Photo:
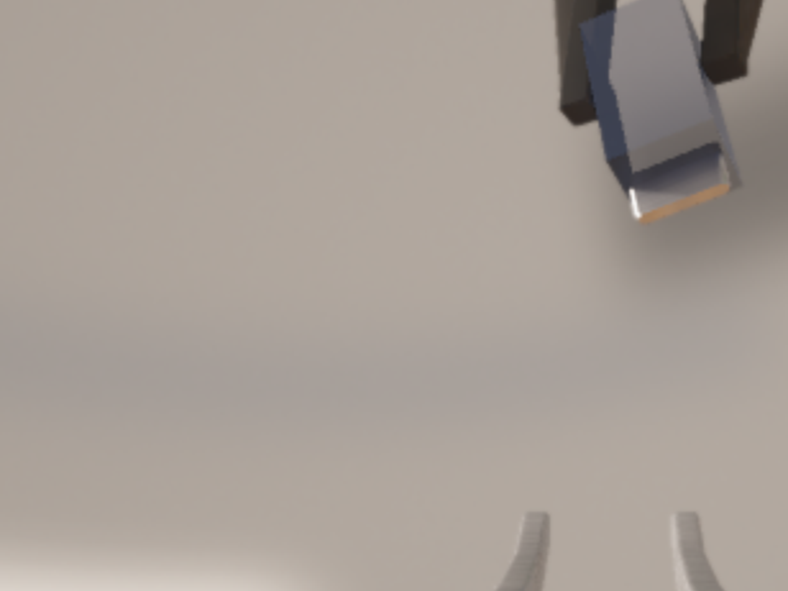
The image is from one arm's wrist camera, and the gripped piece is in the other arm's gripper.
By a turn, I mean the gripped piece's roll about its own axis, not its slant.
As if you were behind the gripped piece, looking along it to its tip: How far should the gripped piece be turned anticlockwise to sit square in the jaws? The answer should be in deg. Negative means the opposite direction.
-8
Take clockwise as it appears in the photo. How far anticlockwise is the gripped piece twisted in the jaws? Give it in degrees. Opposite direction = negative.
-8
